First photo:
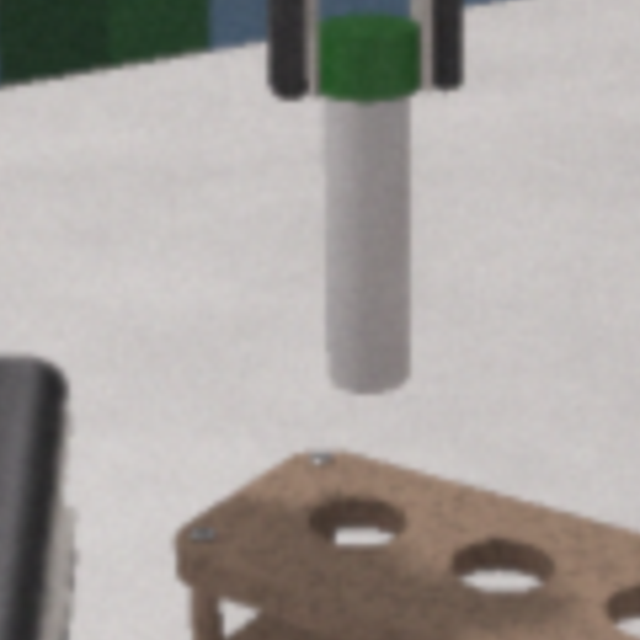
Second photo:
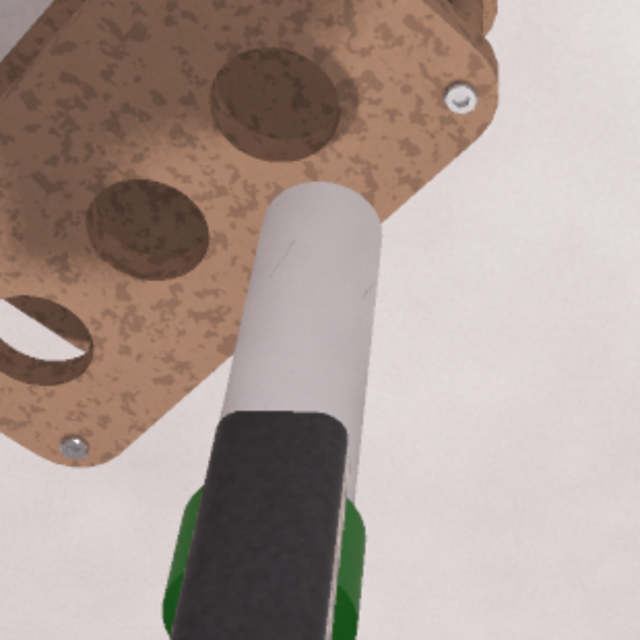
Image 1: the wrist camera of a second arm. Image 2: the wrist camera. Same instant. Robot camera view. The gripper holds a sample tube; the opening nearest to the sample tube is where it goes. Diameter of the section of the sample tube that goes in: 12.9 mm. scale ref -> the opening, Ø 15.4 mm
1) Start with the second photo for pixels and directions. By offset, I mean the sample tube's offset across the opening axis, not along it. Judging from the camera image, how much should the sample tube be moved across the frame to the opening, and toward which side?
7.9 mm toward the left
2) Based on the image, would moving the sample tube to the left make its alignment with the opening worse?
No
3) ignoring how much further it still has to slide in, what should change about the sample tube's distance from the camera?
make it closer
